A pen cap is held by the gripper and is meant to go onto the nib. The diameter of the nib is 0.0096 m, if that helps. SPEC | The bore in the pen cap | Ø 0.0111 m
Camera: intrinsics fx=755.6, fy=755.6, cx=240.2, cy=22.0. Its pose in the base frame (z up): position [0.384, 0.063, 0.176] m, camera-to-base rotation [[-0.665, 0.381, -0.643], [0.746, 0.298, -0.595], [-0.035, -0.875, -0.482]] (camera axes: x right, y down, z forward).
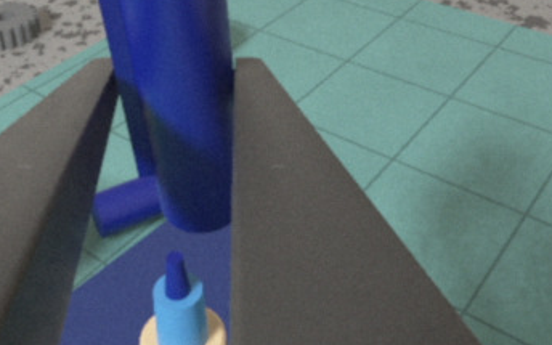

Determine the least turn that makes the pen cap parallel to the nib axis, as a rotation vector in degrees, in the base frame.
[5, -8, 0]
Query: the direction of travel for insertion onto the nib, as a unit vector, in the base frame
[0.00, 0.00, -1.00]
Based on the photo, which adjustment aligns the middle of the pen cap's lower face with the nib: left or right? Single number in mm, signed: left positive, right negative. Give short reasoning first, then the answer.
Bottom at [203, 198], nib at [174, 257]
Gap along the axis ≈ 9.9 mm
Pushed straight on, it lands at [206, 242]
Its miss has a component of 33.7 px right
Scale that way ≈ 5.85 px/mm
Offset = 33.7 / 5.85 = 5.8 mm
So: 5.8
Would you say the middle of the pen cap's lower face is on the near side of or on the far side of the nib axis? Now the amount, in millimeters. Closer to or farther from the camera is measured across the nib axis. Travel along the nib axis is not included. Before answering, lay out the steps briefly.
Bottom at [203, 198], nib at [174, 257]
Gap along the axis ≈ 9.9 mm
Pushed straight on, it lands at [206, 242]
Its miss has a component of 11.4 px to the far side
Scale that way ≈ 4.31 px/mm
Offset = 11.4 / 4.31 = 2.6 mm
So: far side, 2.6 mm
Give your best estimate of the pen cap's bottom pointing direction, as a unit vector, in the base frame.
[-0.15, -0.09, -0.99]
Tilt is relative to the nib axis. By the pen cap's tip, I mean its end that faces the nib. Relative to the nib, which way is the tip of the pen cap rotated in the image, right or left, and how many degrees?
Right, 3 degrees
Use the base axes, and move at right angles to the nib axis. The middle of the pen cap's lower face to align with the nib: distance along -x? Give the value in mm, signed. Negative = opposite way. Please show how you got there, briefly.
Move right ≈ -5.8 mm, along [-0.75, 0.66, 0.00]
Move to the far side ≈ -2.6 mm, along [-0.66, -0.75, 0.00]
x: -5.8 × -0.75 + -2.6 × -0.66 = 6.1 mm
So: -6.1
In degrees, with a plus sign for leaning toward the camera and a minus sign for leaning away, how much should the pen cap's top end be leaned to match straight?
-9°
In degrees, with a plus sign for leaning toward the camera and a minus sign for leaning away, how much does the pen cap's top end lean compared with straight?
+9°
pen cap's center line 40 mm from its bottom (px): [174, 9]
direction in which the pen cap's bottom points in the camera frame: [0.07, 0.78, 0.62]
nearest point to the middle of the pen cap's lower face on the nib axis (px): [169, 213]
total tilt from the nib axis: 10°
